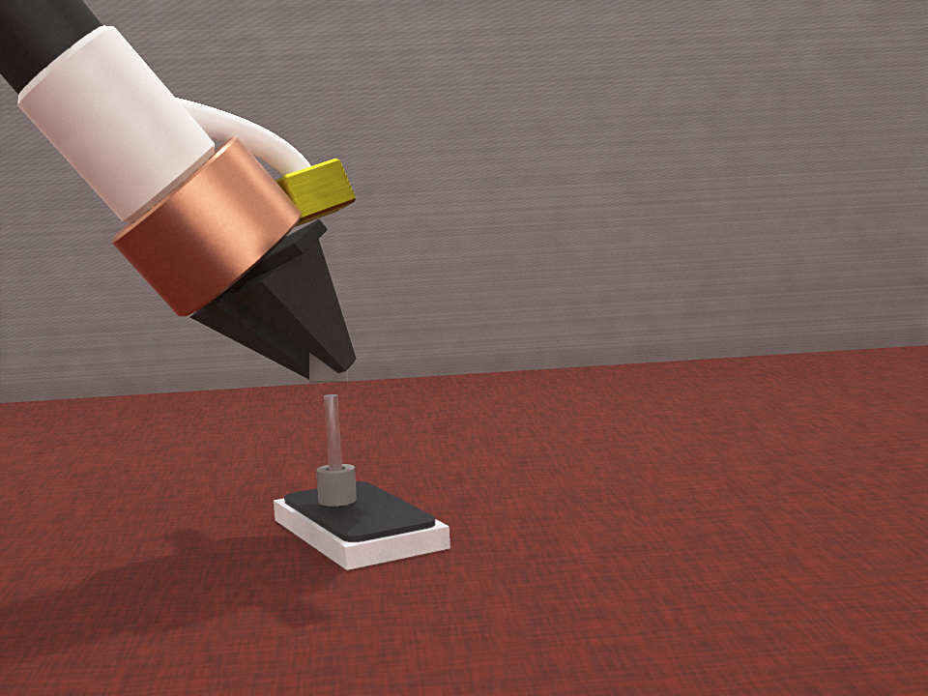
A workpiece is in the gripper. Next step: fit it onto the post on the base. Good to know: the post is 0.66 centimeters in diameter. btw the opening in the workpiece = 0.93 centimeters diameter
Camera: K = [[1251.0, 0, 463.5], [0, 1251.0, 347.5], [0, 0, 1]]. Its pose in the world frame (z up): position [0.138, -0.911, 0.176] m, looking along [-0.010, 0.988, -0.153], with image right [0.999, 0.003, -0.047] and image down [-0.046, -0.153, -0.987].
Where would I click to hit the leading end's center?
(328, 382)
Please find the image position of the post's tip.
(330, 395)
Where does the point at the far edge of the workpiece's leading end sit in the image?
(328, 382)
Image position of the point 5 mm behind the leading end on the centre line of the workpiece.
(328, 371)
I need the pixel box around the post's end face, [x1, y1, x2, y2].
[323, 394, 337, 397]
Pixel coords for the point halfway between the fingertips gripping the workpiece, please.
(334, 371)
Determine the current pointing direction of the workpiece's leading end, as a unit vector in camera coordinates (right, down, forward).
[0.00, 1.00, -0.04]
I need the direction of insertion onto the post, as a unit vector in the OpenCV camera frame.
[0.05, 0.99, 0.15]
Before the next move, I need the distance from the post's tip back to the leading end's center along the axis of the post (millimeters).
6.3 mm
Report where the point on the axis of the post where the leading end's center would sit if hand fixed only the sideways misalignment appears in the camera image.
(330, 382)
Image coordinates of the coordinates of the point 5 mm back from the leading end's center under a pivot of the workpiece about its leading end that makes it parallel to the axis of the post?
(328, 371)
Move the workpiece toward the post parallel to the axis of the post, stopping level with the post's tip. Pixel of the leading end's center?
(329, 394)
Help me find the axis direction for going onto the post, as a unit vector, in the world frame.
[0.00, 0.00, -1.00]
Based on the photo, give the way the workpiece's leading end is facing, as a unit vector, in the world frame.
[-0.04, -0.19, -0.98]
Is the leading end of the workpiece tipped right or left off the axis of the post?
left
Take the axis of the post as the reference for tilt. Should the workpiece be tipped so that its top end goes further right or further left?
left
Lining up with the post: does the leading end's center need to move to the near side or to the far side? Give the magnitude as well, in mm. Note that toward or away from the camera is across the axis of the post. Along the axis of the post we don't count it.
Unclear from this view: somewhere between 6.0 mm to the near side and 5.0 mm to the far side. A closer look or another angle would help.
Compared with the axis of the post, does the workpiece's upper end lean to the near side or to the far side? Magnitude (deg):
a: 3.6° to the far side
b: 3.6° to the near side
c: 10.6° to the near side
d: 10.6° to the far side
d
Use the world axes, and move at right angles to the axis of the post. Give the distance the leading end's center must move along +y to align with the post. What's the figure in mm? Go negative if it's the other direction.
-2.0
